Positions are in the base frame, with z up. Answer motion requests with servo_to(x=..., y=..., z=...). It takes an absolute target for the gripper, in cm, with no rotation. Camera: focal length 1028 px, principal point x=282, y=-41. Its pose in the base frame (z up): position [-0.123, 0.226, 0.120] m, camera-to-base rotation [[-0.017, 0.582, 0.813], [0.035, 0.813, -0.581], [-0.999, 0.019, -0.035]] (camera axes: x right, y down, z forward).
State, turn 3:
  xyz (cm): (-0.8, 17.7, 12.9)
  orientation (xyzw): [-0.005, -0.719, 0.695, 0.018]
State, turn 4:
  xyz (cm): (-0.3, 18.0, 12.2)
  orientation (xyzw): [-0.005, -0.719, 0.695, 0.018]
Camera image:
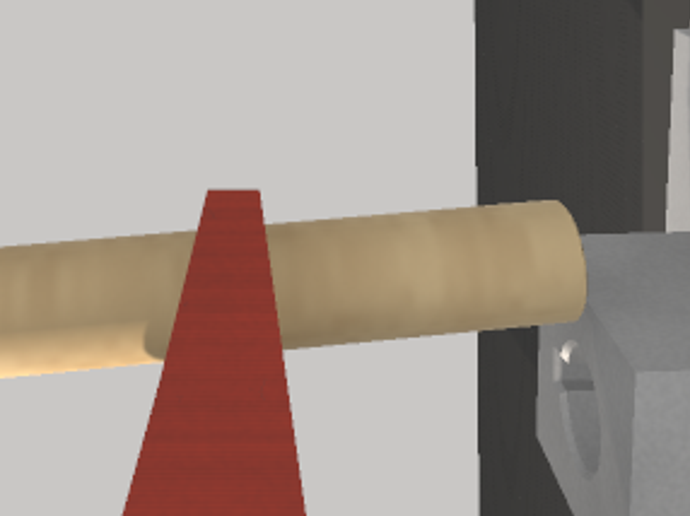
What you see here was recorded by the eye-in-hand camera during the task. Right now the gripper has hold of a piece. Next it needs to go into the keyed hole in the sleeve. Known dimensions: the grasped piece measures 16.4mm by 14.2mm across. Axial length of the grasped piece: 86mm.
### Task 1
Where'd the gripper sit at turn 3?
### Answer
(-0.8, 17.7, 12.9)
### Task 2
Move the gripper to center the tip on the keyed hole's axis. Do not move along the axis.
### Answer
servo_to(x=1.0, y=19.4, z=12.2)
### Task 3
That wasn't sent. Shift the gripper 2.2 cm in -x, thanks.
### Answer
servo_to(x=-2.5, y=18.0, z=12.2)
